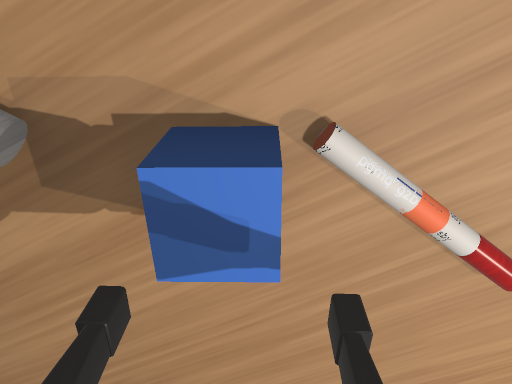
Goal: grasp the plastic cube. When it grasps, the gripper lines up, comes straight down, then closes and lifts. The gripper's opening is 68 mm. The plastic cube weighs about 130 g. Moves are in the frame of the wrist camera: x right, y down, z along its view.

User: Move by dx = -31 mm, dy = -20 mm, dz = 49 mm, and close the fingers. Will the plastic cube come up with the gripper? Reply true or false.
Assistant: false
